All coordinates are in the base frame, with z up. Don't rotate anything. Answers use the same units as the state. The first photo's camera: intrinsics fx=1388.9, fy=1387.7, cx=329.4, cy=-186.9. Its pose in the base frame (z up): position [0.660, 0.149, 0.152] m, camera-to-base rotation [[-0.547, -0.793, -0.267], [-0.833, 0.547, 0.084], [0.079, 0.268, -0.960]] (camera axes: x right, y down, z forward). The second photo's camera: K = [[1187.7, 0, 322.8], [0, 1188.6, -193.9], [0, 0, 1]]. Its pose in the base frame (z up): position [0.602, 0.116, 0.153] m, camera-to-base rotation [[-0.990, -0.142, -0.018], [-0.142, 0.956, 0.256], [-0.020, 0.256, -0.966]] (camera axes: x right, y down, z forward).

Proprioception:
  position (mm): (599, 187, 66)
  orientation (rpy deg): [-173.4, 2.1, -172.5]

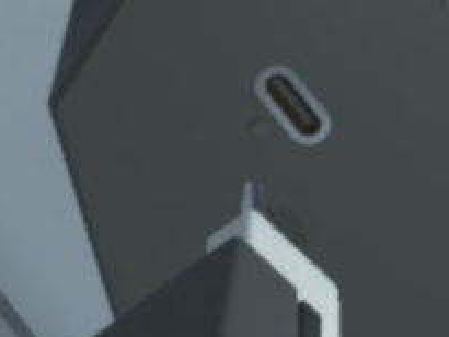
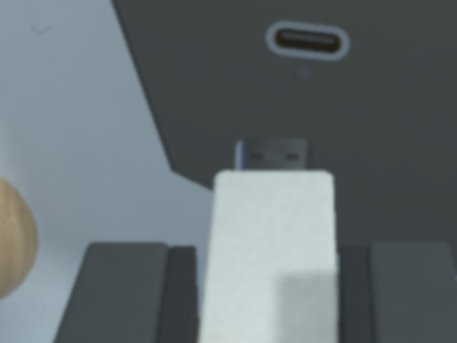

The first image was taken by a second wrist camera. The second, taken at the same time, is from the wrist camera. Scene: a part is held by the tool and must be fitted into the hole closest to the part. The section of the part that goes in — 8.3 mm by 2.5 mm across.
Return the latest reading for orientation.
[-173.4, 2.1, -172.5]

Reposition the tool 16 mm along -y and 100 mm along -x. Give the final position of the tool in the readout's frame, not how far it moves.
(499, 171, 66)
